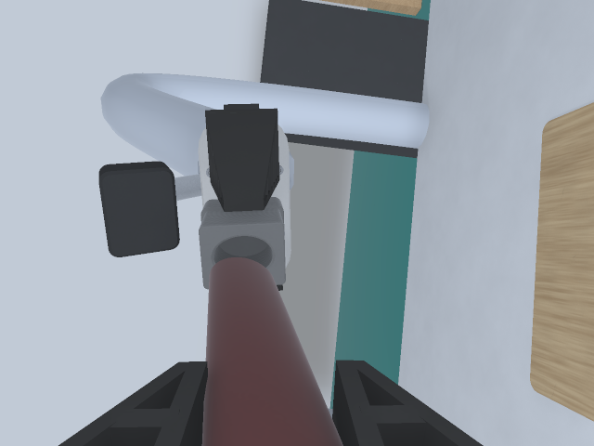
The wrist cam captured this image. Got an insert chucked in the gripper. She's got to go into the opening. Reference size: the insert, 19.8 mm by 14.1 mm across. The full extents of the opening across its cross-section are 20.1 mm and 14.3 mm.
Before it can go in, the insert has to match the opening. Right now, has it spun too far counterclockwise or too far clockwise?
clockwise

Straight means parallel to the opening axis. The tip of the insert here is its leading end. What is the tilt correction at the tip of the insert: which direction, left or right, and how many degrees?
Right, 4°

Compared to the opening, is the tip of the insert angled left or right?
Left.

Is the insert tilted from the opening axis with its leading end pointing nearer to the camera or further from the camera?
further

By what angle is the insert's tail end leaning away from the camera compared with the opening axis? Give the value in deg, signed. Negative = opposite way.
-5

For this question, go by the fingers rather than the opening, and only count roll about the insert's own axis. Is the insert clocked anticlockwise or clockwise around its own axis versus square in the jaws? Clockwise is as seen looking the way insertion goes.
clockwise

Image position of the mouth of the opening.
(243, 256)

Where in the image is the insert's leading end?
(242, 281)

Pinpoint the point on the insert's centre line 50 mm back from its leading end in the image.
(261, 379)

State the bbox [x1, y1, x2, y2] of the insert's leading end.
[209, 257, 274, 305]

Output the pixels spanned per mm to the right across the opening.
3.0

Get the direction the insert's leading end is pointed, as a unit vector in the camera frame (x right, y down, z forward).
[-0.19, -0.18, 0.96]

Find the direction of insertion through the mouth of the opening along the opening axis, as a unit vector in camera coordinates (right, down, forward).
[-0.11, -0.27, 0.96]

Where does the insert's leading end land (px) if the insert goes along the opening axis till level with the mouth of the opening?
(243, 256)
